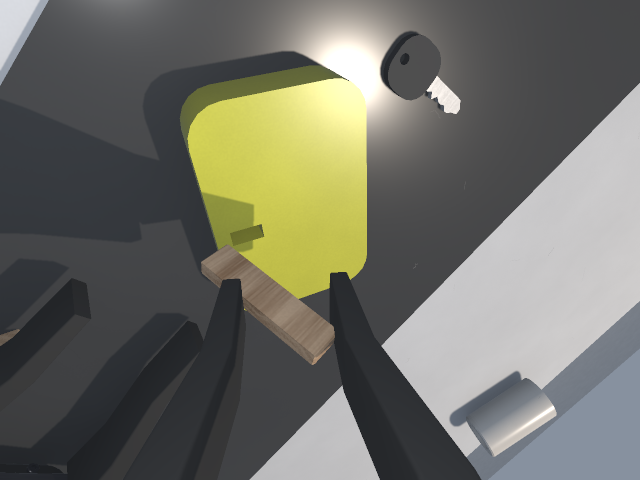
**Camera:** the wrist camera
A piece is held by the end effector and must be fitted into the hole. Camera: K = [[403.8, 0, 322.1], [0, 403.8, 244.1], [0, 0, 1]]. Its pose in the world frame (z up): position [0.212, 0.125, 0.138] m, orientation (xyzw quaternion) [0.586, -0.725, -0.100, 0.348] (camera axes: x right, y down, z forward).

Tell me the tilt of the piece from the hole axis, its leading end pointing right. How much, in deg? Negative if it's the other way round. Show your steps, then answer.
Leading end at (213, 257)
30 mm back along its center line: (280, 311)
If it were straight, that would be at (234, 319)
The difference has a component of 45.9 px right
At about 3.46 px/mm, that's 45.9 / 3.46 = 13.3 mm
Its tail end leans asin(13.3 / 30) = 26° that way, so its leading end points left
Answer: -26
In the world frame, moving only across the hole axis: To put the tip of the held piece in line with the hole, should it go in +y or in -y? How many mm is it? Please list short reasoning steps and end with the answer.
Move right ≈ 13.4 mm, along [0.09, -1.00, 0.00]
Move away from the camera ≈ 2.3 mm, along [-1.00, -0.09, 0.00]
y: 13.4 × -1.0 + 2.3 × -0.09 = -13.6 mm
Answer: -y, 13.6 mm
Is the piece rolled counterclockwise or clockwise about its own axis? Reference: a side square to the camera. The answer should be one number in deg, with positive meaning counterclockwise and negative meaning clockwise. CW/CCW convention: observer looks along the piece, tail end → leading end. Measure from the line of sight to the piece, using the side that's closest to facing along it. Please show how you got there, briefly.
Across its leading end, its midline runs from (201, 265) to (225, 249)
Square to the camera, that would run from (203, 269) to (224, 245)
So it's rolled about 29° clockwise
Answer: -29
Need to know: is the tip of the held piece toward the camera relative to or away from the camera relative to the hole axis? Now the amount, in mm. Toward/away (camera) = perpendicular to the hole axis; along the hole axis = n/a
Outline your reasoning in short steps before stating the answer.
Leading end at (213, 257), hole at (247, 235)
Gap along the axis ≈ 8.5 mm
Pushed straight in, it lands at (209, 243)
Its miss has a component of 5.3 px toward the camera
Scale that way ≈ 2.3 px/mm
Offset = 5.3 / 2.3 = 2.3 mm
Answer: toward, 2.3 mm
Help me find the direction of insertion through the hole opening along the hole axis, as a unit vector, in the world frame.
[0.00, 0.00, -1.00]
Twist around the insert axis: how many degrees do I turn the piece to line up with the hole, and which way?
6°, counterclockwise
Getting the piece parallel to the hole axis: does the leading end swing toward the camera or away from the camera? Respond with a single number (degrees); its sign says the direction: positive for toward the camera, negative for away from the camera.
-21
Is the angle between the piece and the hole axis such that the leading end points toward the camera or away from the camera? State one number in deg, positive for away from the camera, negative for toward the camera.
-21
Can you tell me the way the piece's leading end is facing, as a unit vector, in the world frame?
[0.29, 0.47, -0.84]
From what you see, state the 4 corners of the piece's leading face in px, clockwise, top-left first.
(201, 261), (225, 245), (225, 253), (201, 270)
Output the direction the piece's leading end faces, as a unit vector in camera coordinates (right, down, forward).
[-0.78, -0.55, 0.32]
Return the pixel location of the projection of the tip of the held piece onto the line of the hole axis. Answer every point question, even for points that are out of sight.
(253, 248)
